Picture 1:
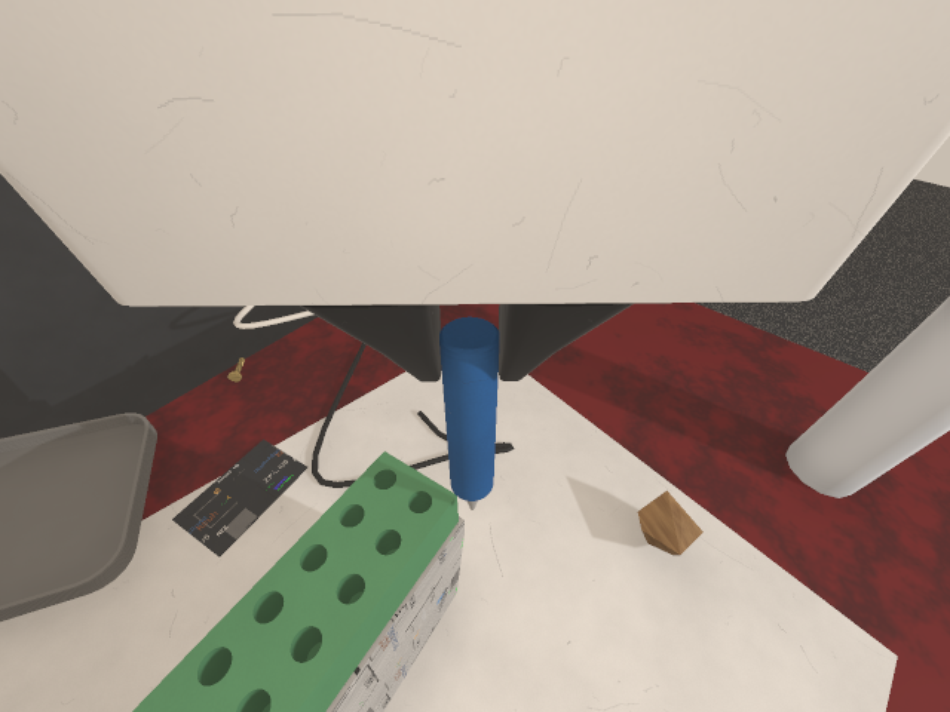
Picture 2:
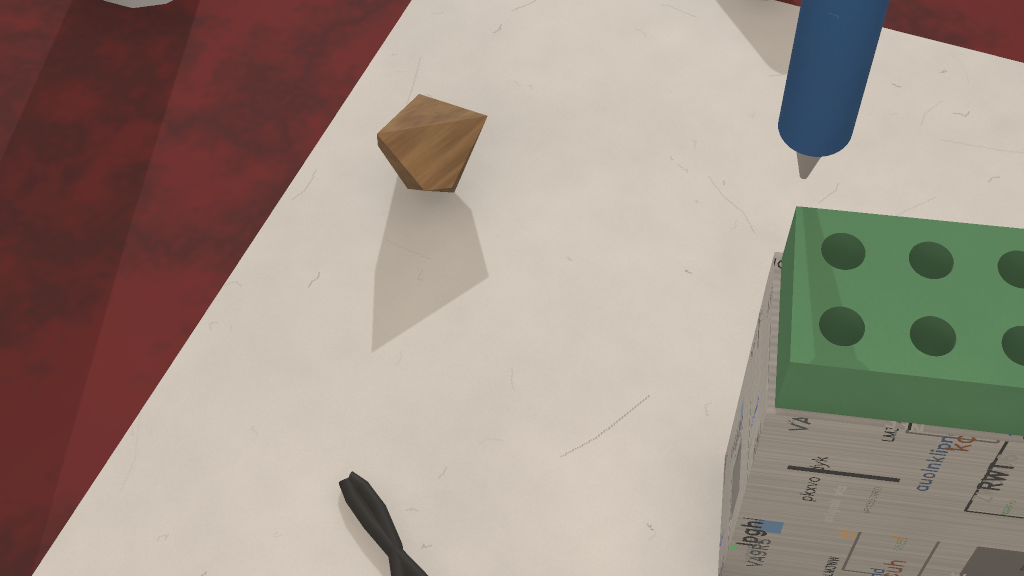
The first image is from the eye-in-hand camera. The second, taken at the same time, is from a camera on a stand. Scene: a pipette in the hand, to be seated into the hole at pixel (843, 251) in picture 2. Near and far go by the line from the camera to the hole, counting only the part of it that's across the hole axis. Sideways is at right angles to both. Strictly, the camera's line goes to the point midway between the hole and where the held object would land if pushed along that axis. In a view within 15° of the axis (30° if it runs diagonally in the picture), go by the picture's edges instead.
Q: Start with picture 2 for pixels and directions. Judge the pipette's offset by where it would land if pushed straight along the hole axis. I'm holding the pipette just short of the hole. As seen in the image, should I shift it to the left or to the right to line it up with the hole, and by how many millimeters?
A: To the right, 15.1 mm
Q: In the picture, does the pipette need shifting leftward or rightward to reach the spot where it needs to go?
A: It needs shifting rightward.
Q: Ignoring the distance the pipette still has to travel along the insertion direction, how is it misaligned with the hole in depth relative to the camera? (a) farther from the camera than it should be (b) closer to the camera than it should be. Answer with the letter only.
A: a
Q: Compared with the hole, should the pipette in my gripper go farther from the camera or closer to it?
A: It should go closer to the camera.
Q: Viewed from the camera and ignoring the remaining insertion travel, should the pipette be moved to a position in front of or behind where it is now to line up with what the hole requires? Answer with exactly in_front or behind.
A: in_front
